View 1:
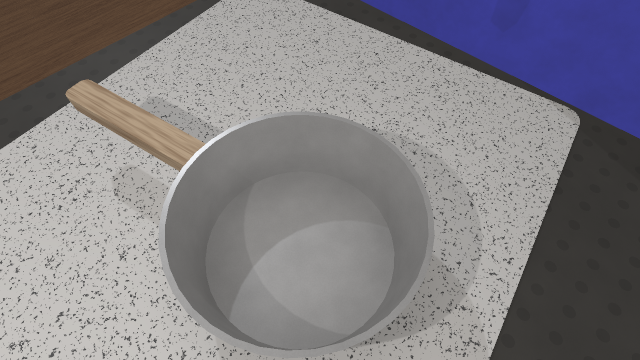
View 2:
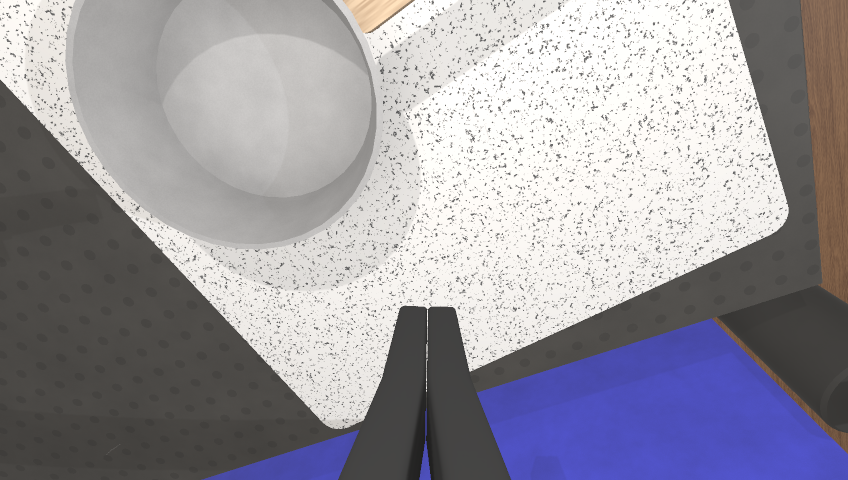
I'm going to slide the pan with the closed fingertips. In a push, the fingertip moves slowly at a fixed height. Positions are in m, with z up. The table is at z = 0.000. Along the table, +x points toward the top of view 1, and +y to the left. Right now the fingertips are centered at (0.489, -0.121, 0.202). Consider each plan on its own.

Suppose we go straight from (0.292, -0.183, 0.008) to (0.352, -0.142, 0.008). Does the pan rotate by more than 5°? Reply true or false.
false

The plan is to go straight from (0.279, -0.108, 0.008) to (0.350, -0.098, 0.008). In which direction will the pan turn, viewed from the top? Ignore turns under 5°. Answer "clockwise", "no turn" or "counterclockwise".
clockwise

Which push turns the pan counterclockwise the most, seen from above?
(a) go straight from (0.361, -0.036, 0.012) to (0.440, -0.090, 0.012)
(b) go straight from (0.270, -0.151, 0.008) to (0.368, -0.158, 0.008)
(b)

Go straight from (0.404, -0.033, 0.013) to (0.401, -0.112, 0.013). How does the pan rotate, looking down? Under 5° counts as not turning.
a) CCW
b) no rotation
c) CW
c

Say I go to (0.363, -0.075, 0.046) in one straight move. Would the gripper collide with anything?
No.

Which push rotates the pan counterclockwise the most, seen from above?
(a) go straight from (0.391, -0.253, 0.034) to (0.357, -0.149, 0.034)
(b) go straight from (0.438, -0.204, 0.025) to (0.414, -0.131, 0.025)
(b)

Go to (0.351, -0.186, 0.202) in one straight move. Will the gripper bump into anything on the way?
No.
